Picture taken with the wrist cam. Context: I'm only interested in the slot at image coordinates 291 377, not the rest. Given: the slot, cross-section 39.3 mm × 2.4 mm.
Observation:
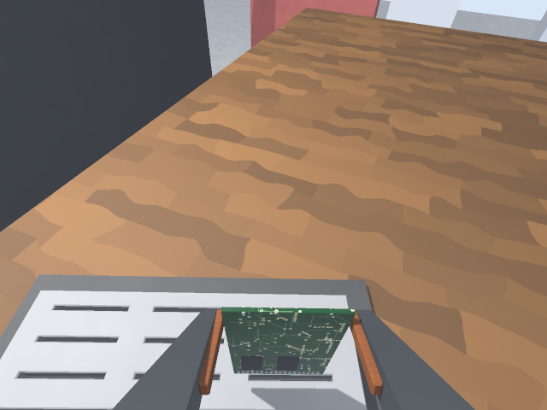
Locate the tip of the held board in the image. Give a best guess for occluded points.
[278, 372]

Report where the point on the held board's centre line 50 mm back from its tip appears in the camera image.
[285, 327]

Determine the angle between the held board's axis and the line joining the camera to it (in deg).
15 degrees

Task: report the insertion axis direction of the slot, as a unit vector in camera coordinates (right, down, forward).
[-0.03, 0.69, 0.72]

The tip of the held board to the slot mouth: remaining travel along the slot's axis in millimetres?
Unclear when looking along the axis: roughly 0 to 15 mm. A look from the side would help.

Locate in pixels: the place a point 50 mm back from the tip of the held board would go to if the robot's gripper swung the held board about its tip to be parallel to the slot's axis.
[285, 326]

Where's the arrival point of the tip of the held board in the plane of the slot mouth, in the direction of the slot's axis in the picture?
[277, 379]

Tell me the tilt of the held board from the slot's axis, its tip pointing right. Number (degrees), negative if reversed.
0

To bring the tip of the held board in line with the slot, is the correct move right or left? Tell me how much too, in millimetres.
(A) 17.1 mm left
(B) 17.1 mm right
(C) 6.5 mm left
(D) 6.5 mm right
D

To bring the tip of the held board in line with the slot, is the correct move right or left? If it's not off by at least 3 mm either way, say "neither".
right

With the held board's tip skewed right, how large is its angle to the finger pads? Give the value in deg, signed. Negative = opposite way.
-2

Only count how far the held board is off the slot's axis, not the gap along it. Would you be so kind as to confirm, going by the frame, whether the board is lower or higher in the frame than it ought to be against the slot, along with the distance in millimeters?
Lower, 0.8 mm

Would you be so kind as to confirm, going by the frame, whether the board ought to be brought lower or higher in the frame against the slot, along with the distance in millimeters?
Higher, 0.8 mm

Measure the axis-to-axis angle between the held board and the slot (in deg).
0 degrees
